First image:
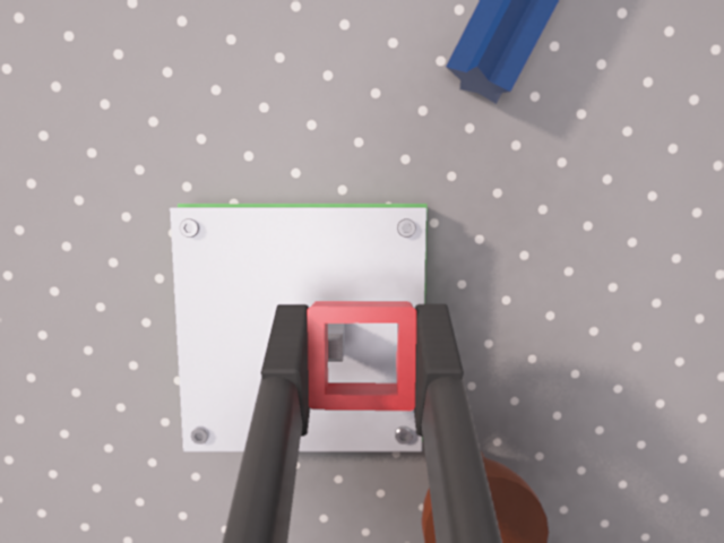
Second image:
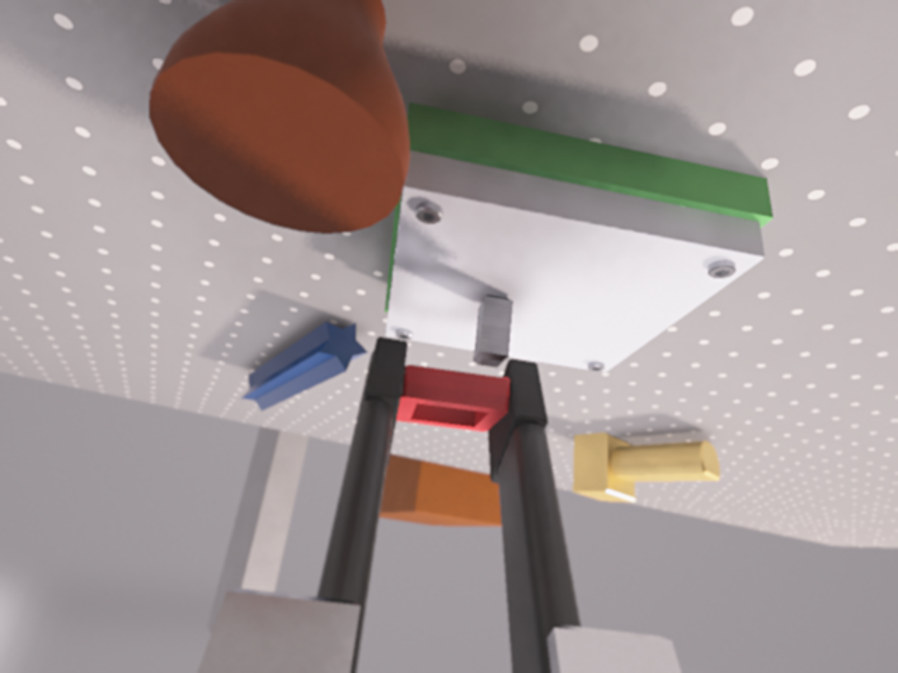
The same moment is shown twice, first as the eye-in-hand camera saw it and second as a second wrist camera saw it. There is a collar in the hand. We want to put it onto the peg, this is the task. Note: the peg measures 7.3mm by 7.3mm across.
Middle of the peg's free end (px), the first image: [327, 349]
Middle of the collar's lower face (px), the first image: [362, 349]
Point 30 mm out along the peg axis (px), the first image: [314, 400]
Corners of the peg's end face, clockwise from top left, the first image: [318, 340], [337, 340], [337, 358], [318, 358]
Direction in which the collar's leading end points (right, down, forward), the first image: [0.03, -0.11, 0.99]
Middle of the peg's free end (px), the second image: [490, 363]
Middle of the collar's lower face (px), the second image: [450, 385]
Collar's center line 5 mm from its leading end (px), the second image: [448, 406]
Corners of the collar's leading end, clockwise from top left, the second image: [405, 363], [511, 377], [487, 403], [398, 392]
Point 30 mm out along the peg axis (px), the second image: [478, 492]
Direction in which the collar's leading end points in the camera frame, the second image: [0.09, -0.92, 0.38]
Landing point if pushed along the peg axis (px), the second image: [453, 360]
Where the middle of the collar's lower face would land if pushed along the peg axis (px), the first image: [362, 341]
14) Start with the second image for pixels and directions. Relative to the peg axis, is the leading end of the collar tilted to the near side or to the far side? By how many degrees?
Near side, 0.7 degrees
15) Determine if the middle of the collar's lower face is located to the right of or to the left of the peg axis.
Left
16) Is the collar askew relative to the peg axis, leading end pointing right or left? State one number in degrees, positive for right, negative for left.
-1.3
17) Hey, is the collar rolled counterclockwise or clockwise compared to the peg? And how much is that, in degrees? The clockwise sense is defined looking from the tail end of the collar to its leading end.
0.0 degrees
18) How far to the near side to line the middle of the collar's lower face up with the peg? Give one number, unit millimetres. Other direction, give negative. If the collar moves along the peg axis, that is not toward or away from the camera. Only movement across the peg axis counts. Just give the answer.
0.6
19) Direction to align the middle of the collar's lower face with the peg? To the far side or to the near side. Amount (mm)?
Near side, 0.6 mm
